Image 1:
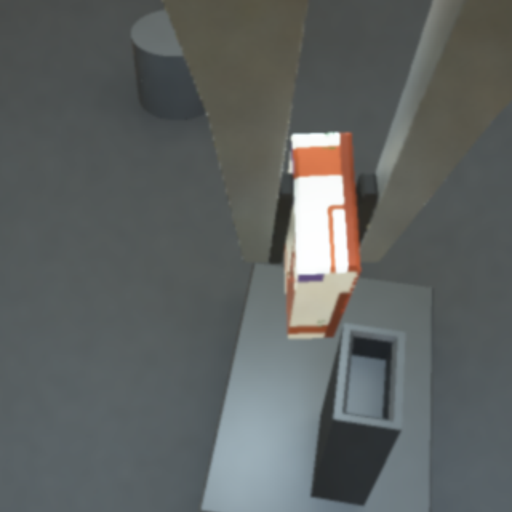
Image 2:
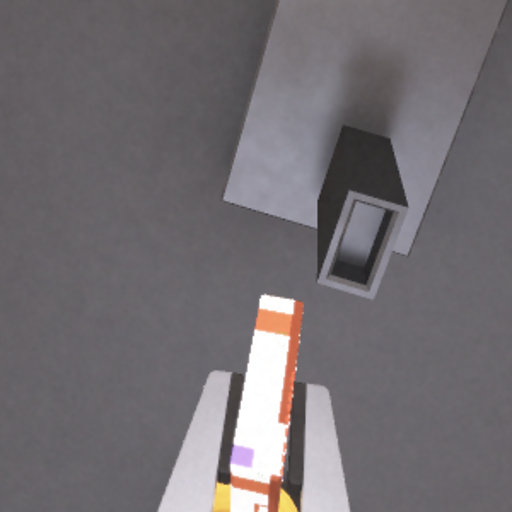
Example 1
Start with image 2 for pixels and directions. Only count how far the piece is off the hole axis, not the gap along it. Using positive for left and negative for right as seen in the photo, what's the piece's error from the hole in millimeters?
+18.7 mm
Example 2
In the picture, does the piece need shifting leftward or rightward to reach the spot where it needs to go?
It needs shifting rightward.
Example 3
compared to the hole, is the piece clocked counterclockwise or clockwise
counterclockwise
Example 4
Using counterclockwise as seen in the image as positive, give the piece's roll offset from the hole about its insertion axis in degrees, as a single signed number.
11.0
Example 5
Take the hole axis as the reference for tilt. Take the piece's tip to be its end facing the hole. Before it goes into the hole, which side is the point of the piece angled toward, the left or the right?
It's angled toward the right.
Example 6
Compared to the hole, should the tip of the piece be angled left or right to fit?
Left.
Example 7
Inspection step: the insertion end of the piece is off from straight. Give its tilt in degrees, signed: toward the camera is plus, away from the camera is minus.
20.3°
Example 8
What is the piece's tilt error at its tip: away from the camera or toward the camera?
The tip is off by 20.3° toward the camera.
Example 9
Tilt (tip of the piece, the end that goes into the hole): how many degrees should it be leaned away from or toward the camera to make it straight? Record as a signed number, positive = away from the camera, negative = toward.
20.3°
